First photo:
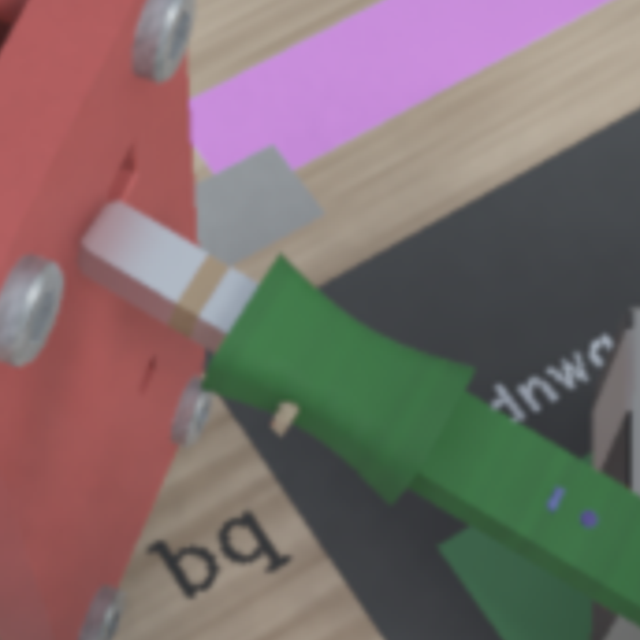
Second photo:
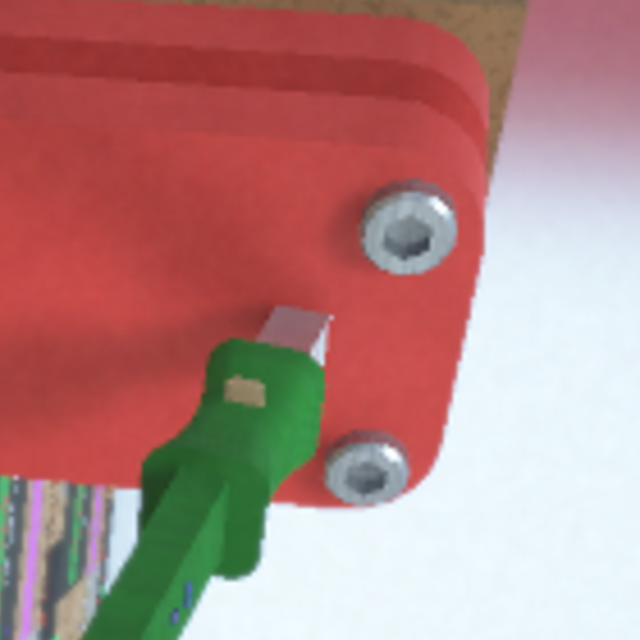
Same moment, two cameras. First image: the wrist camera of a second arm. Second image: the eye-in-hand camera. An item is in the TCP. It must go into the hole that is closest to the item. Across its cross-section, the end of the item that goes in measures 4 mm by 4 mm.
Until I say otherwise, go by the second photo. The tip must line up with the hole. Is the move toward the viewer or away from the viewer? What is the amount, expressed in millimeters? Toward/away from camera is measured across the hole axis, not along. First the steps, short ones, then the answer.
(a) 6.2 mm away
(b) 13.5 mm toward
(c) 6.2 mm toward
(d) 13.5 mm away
The second photo: tip at (302, 330), hole at (247, 386)
The first photo: tip at (92, 232), hole at (123, 182)
Let g be the gap along the axis, d the offset away from the second photo's camera, and s the offset to the right in the second photo
s ≈ 3.5 mm
In the second photo it looks -4.5 mm out along the axis: 0.63 g + 0.78 d - 0.02 s = -4.5
In the first photo it looks -0.9 mm out along the axis: 0.97 g + 0.12 d - 0.22 s = -0.9
Solving: g = 0.6 mm, d = -6.2 mm
So: a
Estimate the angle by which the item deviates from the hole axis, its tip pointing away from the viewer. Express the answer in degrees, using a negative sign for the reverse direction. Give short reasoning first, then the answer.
Tip at (302, 330)
30 mm back along its center line: (180, 552)
If it were straight, that would be at (263, 622)
The difference has a component of 48.6 px toward the viewer
At about 11.31 px/mm, that's 48.6 / 11.31 = 4.3 mm
Its rear end leans asin(4.3 / 30) = 8° that way, so its tip points away from the viewer
So: 8
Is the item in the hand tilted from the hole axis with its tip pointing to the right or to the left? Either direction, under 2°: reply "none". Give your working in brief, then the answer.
Tip at (302, 330)
30 mm back along its center line: (180, 552)
If it were straight, that would be at (263, 622)
The difference has a component of 92.2 px to the left
At about 16.04 px/mm, that's 92.2 / 16.04 = 5.7 mm
Its rear end leans asin(5.7 / 30) = 11° that way, so its tip points to the right
So: Right
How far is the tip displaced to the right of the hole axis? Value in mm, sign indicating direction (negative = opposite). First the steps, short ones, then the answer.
Tip at (302, 330), hole at (247, 386)
Gap along the axis ≈ 0.7 mm
Pushed straight in, it lands at (303, 325)
Its miss has a component of 46.7 px to the right
Scale that way ≈ 13.3 px/mm
Offset = 46.7 / 13.3 = 3.5 mm
So: 3.5
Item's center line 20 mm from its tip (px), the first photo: (357, 392)
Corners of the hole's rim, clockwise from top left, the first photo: (133, 140), (137, 173), (113, 223), (108, 191)
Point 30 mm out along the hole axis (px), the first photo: (548, 321)
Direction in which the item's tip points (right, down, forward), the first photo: [-0.85, -0.51, 0.08]
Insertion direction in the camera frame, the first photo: [-0.93, -0.31, 0.18]
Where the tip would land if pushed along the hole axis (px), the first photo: (83, 229)
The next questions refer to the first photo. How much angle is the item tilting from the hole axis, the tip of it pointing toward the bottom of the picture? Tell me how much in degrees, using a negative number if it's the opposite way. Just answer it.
-13
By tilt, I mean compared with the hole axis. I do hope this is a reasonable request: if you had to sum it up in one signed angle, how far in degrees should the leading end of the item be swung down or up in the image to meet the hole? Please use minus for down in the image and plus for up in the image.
-13°
